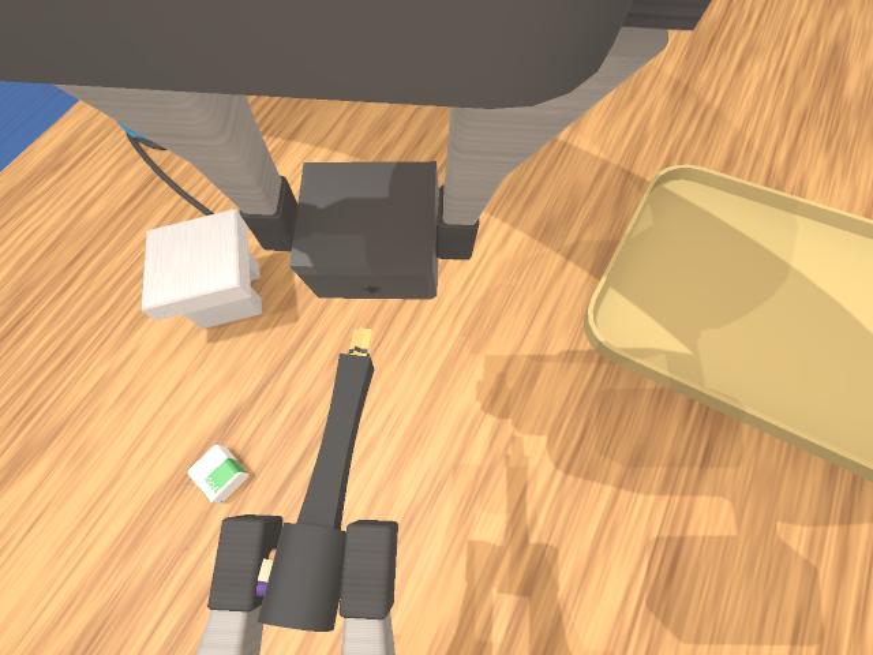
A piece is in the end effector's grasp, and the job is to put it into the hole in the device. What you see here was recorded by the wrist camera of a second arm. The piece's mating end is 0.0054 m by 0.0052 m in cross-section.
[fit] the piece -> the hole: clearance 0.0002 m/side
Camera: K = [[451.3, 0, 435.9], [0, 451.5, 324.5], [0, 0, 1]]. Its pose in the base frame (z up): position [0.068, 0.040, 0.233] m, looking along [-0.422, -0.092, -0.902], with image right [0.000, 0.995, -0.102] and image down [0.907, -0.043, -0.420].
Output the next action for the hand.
Swing the piece's rear end 7° to the right and 12° away from the viewer, pivoting on its tip. Turn it 2° anticlockwise, as seen from its rear end. Move the piece 1 mm to the right and 4 mm toward the viewer. Then guide it straight in.
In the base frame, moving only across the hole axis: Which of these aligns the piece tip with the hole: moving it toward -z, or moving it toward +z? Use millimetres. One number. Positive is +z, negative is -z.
+4
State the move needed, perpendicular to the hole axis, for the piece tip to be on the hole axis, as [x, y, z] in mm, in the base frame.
[0.6, 2.3, 3.5]
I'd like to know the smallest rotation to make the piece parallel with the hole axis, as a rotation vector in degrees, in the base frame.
[1, 13, 4]
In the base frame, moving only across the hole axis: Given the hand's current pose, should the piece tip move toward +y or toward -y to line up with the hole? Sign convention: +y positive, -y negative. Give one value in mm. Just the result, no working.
+2
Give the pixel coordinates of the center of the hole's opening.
[372, 289]
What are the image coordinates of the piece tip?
[364, 331]
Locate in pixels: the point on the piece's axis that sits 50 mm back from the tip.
[316, 536]
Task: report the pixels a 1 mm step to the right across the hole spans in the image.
3.8
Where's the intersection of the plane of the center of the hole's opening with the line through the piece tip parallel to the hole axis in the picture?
[367, 294]
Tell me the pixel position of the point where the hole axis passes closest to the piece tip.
[369, 327]
